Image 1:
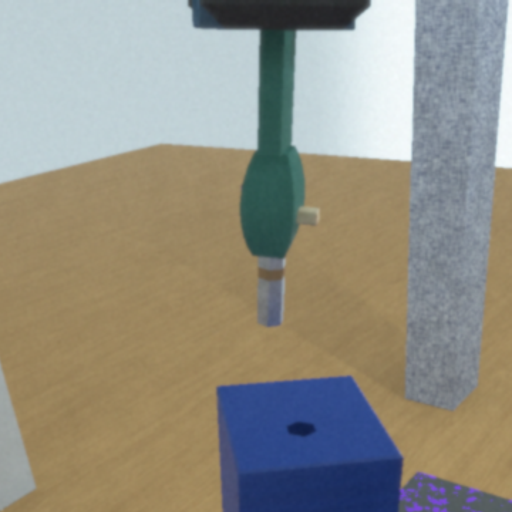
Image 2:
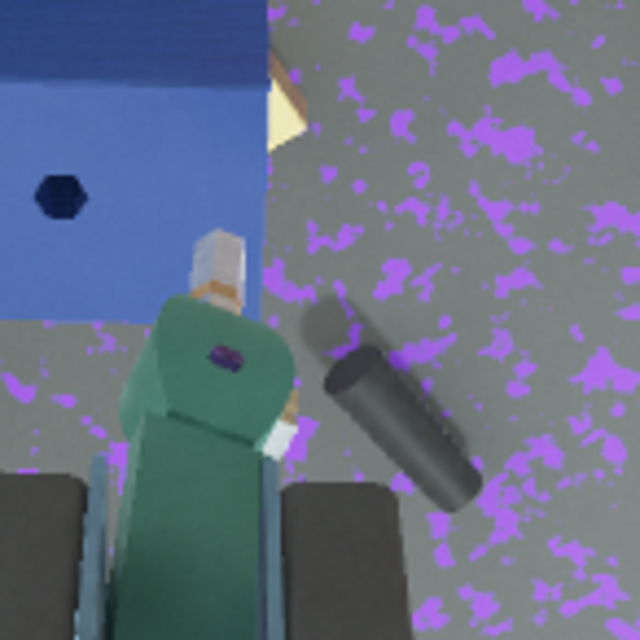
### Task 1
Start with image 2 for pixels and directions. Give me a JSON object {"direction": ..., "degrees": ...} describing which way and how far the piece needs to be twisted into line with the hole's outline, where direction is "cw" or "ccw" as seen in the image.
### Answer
{"direction": "ccw", "degrees": 20}
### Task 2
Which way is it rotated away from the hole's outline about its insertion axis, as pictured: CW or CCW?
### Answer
CW
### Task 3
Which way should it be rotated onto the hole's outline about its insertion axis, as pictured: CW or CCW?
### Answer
CCW
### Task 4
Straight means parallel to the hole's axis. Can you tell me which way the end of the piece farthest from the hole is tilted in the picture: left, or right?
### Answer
Left
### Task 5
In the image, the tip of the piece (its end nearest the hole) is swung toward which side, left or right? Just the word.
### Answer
right
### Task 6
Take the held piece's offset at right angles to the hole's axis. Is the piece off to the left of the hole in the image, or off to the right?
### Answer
It's off to the right.
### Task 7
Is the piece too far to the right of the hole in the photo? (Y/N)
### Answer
Y
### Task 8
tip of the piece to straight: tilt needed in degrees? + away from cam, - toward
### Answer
+2°
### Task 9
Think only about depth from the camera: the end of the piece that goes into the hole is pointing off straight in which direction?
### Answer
Toward the camera
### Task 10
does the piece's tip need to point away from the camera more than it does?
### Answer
yes
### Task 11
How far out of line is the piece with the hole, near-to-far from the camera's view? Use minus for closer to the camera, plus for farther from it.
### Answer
-2 mm
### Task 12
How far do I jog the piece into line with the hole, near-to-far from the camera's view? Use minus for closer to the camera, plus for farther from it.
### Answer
+2 mm
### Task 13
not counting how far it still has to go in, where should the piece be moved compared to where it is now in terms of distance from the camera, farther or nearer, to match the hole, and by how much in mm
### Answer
farther, 2 mm
